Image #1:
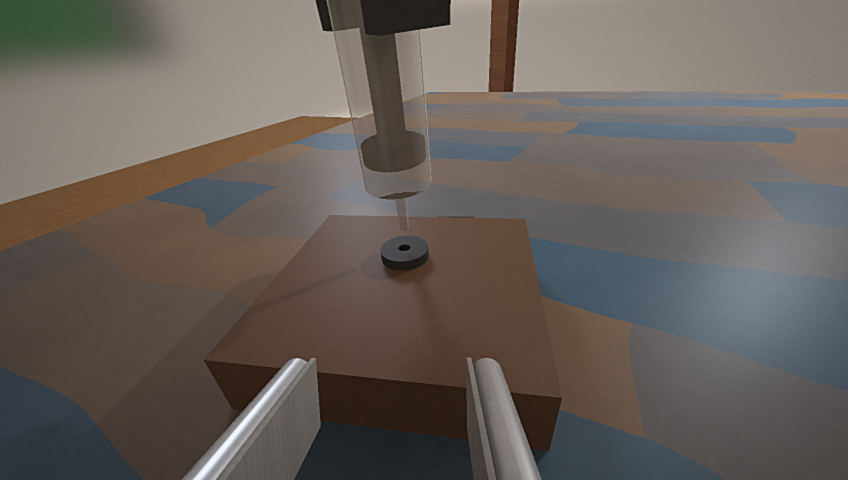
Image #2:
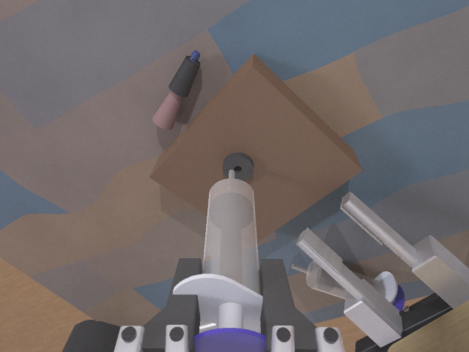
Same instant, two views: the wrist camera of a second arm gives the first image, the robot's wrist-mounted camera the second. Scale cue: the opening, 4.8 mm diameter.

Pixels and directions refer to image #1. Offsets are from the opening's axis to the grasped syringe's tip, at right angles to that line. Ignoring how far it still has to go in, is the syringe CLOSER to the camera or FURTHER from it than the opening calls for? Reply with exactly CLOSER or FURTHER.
FURTHER

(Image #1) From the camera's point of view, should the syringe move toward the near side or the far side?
Toward the near side.

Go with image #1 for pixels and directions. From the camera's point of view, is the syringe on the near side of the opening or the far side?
The far side.

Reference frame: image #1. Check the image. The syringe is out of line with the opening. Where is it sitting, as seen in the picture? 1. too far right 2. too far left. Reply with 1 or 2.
1

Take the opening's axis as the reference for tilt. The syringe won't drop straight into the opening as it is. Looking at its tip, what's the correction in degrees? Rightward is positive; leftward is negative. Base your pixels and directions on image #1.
-2°

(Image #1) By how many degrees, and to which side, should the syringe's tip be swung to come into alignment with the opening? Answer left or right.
2 degrees, left

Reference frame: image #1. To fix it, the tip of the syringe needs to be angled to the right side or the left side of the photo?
It needs to be angled to the left side.

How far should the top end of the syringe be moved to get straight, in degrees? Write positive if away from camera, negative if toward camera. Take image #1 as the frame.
+5°

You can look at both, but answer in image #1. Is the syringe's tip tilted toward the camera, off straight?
No.

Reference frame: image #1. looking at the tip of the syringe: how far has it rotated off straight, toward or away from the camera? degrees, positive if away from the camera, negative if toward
+5°
